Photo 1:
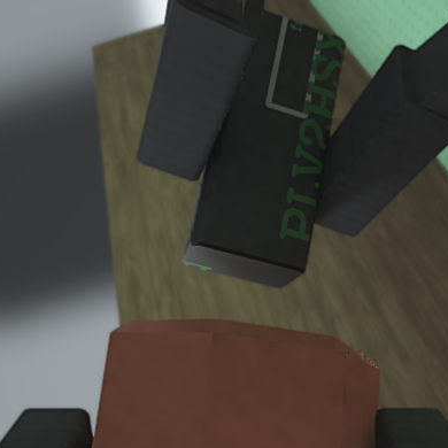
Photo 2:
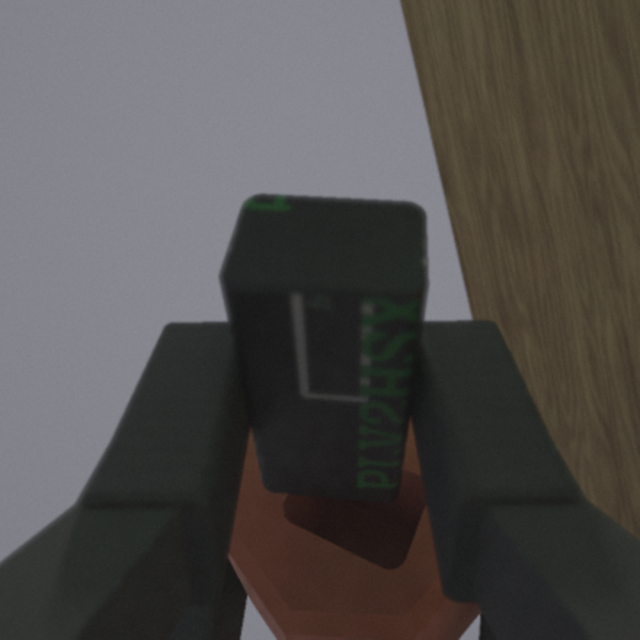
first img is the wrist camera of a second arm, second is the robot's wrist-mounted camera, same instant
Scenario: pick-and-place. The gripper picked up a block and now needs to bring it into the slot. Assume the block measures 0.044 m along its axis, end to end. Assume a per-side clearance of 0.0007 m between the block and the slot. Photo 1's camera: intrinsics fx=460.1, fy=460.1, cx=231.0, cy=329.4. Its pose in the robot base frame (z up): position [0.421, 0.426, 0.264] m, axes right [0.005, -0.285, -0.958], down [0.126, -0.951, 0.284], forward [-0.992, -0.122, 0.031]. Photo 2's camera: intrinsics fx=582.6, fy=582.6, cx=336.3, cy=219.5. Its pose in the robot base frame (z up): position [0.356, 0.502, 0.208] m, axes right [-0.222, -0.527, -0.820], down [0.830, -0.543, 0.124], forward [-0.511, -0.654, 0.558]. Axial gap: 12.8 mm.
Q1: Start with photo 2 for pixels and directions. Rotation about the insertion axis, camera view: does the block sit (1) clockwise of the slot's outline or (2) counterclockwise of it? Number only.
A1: 2
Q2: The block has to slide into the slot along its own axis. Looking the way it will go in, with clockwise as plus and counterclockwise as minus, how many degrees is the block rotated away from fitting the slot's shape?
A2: -21°
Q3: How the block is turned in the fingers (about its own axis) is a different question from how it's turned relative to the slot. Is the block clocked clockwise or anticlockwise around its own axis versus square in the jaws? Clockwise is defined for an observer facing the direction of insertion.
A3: Clockwise
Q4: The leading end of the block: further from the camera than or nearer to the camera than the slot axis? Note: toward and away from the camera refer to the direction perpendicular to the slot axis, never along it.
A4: Further
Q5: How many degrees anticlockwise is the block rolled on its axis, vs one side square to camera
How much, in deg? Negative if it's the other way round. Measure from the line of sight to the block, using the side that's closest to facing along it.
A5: -7
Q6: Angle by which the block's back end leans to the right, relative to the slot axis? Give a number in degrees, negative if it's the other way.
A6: 4
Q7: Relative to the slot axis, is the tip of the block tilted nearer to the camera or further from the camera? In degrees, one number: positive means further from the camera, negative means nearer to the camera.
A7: 3
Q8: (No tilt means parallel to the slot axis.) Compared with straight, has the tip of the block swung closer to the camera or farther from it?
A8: farther
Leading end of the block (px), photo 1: x=241, y=268
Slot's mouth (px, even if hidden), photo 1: x=249, y=342
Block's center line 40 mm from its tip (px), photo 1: x=281, y=67
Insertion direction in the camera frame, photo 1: [-0.11, 0.98, -0.17]
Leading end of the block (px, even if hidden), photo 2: x=333, y=451
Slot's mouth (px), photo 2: x=356, y=498
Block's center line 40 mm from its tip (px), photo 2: x=328, y=267
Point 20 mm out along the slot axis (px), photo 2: x=346, y=432
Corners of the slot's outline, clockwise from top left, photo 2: x=320, y=434, x=434, y=481, x=399, y=576, x=276, y=515
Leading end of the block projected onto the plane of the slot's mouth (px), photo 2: x=341, y=491
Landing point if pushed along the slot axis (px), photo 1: x=233, y=341
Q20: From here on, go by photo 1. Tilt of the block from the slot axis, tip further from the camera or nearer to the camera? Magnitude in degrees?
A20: Further, 1°
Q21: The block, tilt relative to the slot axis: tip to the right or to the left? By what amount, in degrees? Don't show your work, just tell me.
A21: Left, 5°
